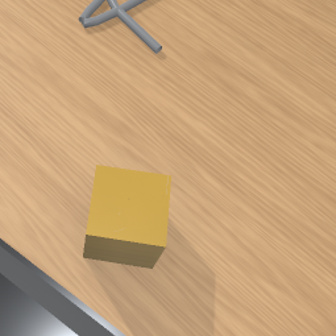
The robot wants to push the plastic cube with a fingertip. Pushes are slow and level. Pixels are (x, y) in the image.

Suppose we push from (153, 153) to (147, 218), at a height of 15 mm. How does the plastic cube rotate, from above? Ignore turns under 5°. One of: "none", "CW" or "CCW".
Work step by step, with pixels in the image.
In the image, it goes mostly down.
The center of mass is at (125, 218).
The push's line passes right of the center of mass.
Pushing down, right of the center of mass, turns it clockwise.
Answer: CW
